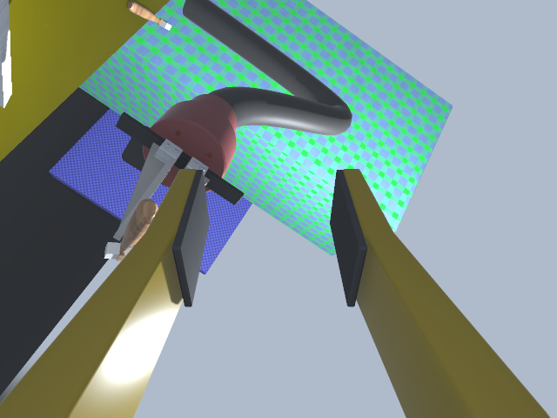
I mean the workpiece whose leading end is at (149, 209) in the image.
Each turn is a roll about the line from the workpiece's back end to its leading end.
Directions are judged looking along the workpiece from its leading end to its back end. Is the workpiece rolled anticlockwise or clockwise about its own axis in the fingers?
anticlockwise

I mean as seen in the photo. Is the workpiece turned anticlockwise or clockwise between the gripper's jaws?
anticlockwise
